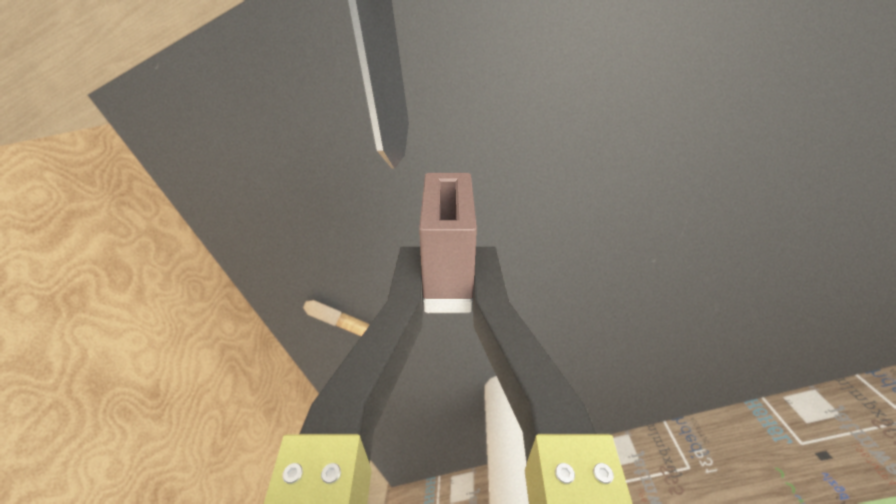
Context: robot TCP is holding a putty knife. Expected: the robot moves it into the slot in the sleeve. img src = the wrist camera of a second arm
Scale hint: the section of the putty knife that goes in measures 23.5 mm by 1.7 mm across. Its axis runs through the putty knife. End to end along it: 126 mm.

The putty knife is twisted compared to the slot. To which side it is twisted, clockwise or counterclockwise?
Clockwise
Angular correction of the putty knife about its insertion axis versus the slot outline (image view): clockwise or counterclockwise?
counterclockwise
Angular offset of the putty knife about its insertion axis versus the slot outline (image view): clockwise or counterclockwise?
clockwise
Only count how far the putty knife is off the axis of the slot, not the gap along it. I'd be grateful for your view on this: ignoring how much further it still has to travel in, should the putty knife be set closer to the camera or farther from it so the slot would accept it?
farther
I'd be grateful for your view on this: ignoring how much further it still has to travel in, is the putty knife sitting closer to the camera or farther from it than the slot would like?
closer
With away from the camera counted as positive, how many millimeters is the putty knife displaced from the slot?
-4.2 mm
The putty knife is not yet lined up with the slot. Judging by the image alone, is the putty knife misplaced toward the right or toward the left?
Toward the left
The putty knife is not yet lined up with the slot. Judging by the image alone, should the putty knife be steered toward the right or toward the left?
Toward the right
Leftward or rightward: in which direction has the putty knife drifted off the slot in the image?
Leftward
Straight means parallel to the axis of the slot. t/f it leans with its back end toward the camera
false
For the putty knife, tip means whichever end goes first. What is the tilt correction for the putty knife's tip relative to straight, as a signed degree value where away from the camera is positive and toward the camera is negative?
+2.3°
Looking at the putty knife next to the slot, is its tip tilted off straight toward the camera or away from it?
Its tip is tilted off toward the camera.
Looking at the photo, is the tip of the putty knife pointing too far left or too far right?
It's pointing too far right.
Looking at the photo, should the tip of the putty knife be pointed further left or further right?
It should be pointed further left.
